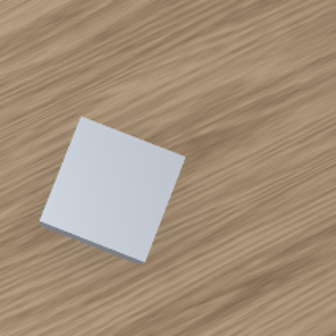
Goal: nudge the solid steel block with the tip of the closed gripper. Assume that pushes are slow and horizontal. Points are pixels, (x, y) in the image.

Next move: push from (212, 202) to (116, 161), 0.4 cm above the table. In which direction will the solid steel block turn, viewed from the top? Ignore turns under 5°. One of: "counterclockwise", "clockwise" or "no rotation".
counterclockwise

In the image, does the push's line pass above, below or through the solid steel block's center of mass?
Above it

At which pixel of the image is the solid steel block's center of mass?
(111, 192)
